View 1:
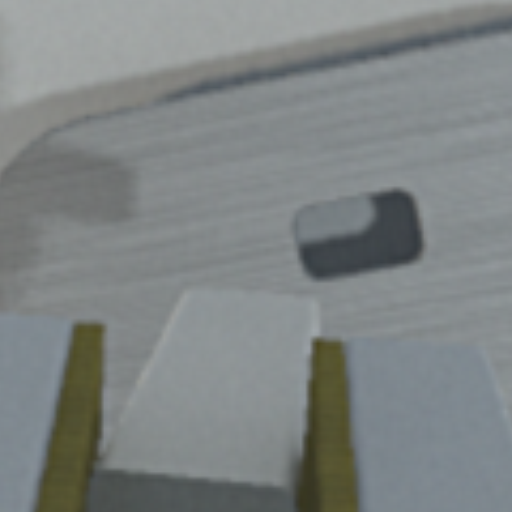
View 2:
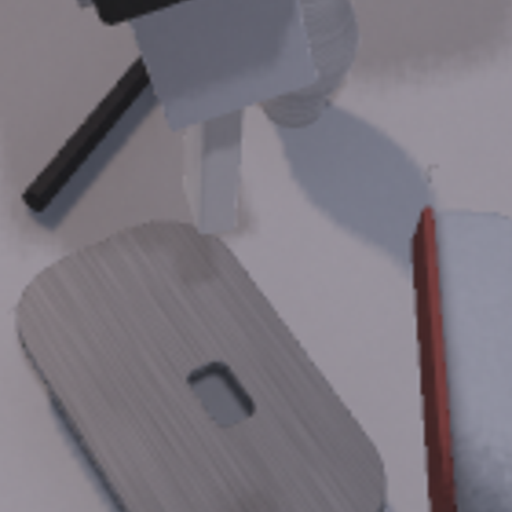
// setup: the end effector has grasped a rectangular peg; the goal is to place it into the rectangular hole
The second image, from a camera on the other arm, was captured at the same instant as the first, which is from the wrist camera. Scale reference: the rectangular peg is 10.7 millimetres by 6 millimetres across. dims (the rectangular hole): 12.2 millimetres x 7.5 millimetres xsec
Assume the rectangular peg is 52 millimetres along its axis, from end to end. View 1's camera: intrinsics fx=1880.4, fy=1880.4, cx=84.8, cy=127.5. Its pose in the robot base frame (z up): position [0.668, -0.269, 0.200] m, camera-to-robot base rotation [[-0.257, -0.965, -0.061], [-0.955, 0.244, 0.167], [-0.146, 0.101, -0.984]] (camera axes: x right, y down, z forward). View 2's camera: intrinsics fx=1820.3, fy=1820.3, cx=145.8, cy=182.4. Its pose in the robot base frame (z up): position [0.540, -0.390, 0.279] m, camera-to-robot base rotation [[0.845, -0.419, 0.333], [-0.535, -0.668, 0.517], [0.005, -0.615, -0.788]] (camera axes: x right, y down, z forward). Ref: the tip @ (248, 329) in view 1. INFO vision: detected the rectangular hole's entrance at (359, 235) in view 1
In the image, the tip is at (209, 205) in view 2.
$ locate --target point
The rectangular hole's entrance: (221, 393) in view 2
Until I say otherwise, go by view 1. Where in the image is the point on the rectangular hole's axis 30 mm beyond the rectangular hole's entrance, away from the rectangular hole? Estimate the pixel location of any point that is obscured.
(358, 291)

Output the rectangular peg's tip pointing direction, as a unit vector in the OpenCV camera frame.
[0.14, -0.09, 0.99]

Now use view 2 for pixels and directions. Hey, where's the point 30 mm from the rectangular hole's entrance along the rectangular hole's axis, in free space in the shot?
(228, 293)

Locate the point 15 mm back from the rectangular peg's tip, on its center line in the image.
(213, 143)

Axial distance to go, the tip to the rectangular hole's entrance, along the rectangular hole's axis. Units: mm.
42.6 mm

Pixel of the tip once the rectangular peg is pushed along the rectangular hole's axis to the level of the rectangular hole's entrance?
(201, 354)

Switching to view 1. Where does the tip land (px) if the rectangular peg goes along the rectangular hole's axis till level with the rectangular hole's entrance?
(274, 242)

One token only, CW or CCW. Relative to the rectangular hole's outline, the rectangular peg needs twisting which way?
CCW

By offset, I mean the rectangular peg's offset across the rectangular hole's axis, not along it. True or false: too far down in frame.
True

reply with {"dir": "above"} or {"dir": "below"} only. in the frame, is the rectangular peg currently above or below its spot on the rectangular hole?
{"dir": "below"}

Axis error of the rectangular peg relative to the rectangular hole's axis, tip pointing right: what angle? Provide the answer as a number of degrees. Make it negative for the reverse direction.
0

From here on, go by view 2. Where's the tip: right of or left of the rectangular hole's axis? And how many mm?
Left, 3.9 mm

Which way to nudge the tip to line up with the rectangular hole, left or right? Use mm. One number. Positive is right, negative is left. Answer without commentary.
3.9

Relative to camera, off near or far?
Far

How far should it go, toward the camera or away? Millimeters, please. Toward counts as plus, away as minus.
+7.6 mm
